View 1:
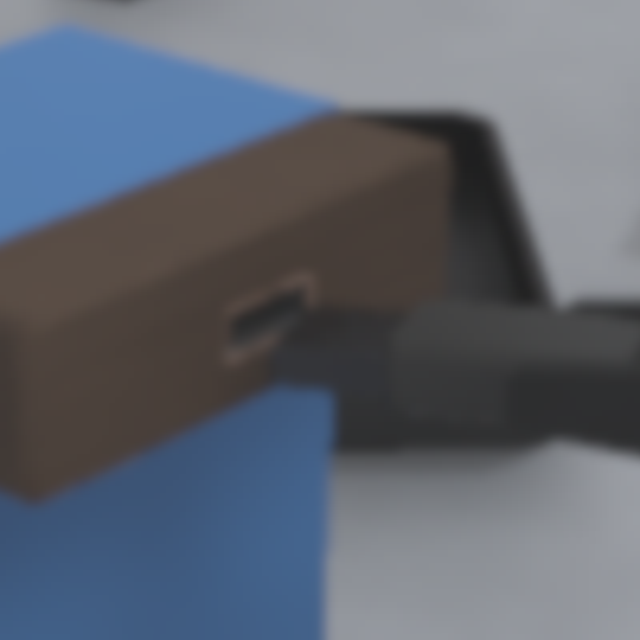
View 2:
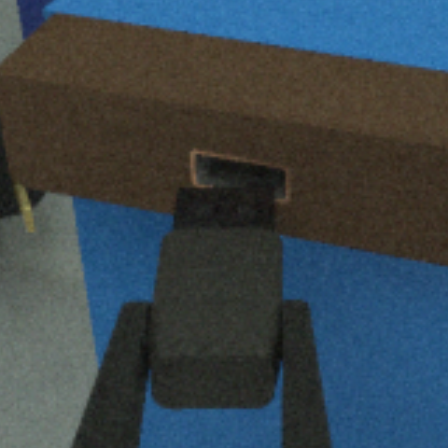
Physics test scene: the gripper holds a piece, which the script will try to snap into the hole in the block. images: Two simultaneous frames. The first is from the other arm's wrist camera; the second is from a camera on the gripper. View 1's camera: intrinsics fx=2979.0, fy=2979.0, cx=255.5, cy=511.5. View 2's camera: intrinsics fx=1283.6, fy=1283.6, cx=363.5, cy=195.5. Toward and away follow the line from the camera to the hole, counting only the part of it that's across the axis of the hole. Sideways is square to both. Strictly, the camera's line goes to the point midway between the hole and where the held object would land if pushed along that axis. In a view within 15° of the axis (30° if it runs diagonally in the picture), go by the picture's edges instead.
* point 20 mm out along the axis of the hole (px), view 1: (428, 374)
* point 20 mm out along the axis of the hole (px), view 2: (177, 272)
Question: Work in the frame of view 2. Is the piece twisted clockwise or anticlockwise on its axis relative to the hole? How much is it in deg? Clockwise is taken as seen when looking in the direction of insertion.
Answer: clockwise, 0.8°
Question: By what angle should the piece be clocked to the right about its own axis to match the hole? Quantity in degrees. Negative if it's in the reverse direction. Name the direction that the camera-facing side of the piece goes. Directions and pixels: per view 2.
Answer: -0.8
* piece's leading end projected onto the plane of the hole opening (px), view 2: (236, 186)
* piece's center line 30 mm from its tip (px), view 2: (215, 349)
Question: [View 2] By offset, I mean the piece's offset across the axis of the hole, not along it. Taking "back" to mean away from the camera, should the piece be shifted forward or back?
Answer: forward
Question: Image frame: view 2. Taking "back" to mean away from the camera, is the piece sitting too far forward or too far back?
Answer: too far back
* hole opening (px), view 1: (267, 318)
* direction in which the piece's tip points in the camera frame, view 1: [-0.93, -0.10, 0.35]
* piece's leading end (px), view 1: (289, 344)
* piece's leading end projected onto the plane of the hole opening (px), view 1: (263, 335)
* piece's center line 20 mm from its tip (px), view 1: (484, 361)
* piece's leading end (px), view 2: (227, 201)
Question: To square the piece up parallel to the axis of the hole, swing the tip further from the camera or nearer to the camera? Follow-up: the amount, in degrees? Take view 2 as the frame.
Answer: nearer, 13.8°
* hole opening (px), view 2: (240, 176)
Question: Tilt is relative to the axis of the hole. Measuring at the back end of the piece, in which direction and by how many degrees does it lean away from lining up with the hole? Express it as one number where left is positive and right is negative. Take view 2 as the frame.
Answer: -14.3°
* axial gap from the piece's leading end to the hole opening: 3.4 mm
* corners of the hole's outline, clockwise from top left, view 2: (193, 153), (285, 169), (286, 199), (196, 183)
